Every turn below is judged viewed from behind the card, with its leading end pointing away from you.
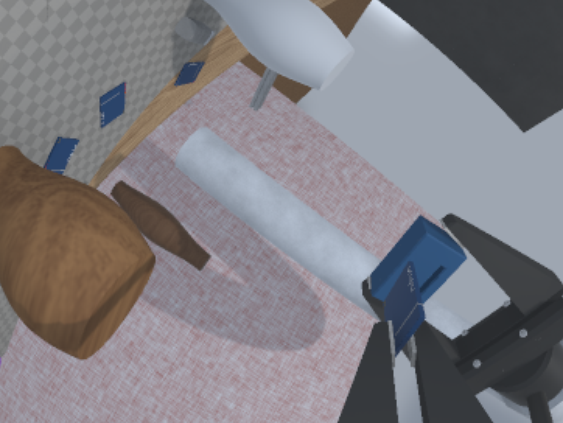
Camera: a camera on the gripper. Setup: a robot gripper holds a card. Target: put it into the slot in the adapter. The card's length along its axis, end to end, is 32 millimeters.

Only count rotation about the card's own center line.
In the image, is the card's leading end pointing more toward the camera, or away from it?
away
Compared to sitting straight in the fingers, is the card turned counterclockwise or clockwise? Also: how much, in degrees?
25° clockwise
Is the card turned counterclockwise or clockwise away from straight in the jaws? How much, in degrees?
25° clockwise
